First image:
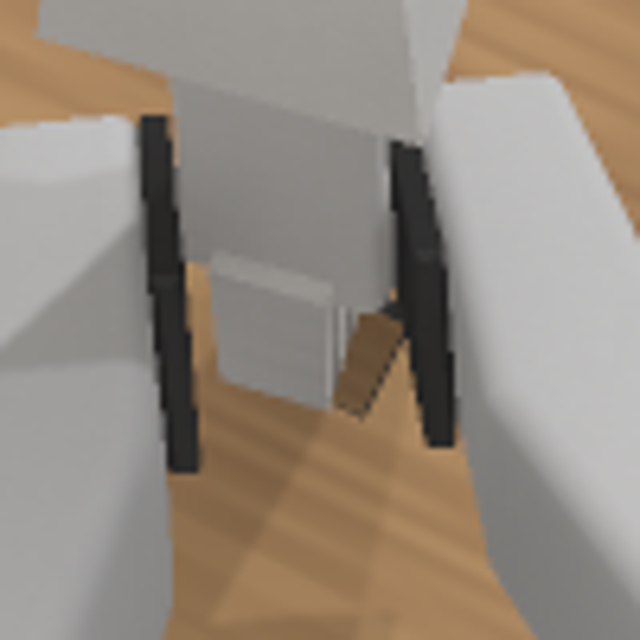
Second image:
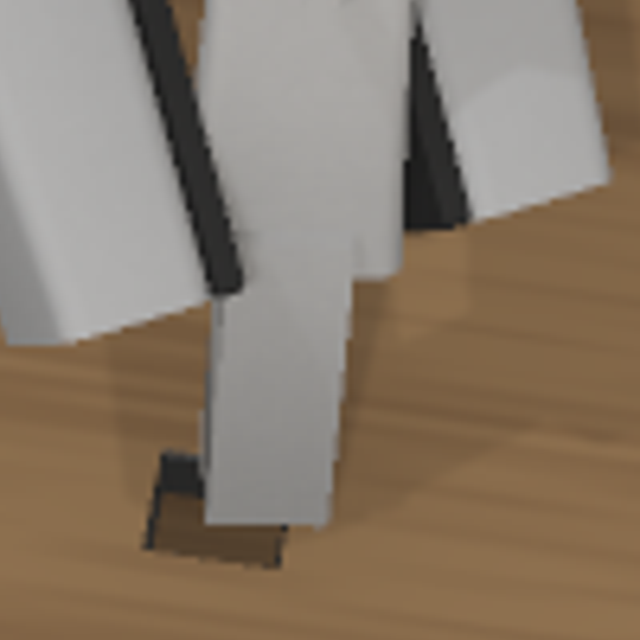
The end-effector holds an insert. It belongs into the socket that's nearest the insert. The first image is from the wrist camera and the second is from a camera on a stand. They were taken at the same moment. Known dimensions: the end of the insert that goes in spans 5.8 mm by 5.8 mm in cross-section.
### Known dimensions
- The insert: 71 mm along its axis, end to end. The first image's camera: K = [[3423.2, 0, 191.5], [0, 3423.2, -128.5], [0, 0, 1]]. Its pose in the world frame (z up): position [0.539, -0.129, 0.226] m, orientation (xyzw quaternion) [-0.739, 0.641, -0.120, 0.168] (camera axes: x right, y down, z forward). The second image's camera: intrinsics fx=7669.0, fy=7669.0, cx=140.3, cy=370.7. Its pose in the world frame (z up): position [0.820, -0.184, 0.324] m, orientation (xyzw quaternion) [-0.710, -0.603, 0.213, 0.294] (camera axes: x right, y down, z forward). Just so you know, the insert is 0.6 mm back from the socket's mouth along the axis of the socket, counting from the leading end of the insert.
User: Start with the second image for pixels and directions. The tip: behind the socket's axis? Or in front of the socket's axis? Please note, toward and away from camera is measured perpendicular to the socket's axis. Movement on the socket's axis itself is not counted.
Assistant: behind
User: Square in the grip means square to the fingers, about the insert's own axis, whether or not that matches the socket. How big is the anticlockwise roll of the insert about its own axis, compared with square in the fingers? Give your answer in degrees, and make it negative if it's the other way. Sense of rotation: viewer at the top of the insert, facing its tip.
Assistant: -23
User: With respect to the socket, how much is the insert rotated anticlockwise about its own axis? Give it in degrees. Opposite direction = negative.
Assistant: 10
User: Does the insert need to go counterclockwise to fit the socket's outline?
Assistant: No
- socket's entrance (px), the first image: (335, 337)
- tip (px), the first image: (290, 344)
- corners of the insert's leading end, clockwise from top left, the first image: (253, 277), (359, 309), (327, 413), (220, 381)
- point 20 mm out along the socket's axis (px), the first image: (335, 218)
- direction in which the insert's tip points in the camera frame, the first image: [0.04, 0.40, 0.91]
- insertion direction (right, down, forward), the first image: [0.04, 0.40, 0.91]
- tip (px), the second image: (263, 482)
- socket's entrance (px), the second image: (220, 509)
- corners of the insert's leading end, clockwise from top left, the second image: (200, 435), (322, 437), (327, 528), (204, 527)
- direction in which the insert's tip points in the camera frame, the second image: [-0.05, 0.68, 0.74]
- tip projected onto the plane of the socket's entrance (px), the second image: (262, 490)
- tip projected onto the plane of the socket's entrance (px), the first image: (290, 348)
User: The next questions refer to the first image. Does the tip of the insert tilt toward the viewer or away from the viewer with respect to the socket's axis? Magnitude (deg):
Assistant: 0°
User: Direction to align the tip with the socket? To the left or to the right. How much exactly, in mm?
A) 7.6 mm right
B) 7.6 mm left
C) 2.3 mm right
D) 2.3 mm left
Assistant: C
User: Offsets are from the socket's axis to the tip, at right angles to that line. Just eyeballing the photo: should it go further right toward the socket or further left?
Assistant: It should go further right.
